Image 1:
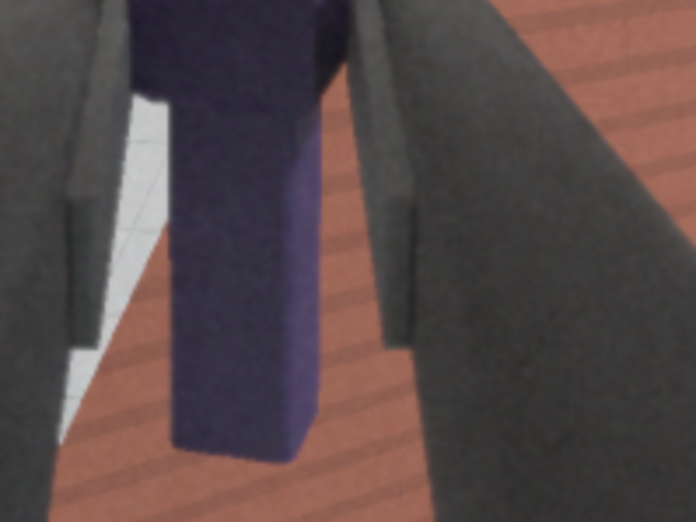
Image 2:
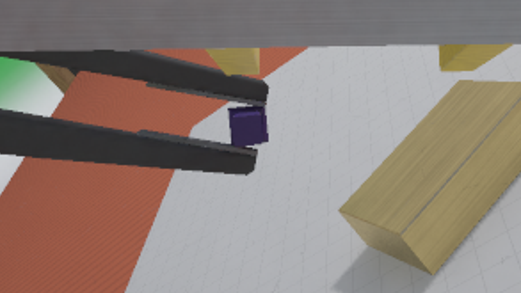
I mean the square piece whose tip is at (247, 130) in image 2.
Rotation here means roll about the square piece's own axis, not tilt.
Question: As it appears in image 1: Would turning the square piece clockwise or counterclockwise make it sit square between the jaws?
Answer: Counterclockwise
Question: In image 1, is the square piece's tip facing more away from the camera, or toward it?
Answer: Away
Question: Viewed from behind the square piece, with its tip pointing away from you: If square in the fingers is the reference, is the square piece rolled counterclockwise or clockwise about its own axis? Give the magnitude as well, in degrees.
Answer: 15.7° clockwise
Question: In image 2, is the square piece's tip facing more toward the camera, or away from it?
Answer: Toward
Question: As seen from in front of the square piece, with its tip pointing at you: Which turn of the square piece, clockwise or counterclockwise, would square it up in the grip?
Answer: Clockwise
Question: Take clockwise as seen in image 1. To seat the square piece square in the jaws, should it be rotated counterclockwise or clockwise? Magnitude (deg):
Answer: 15.7° counterclockwise
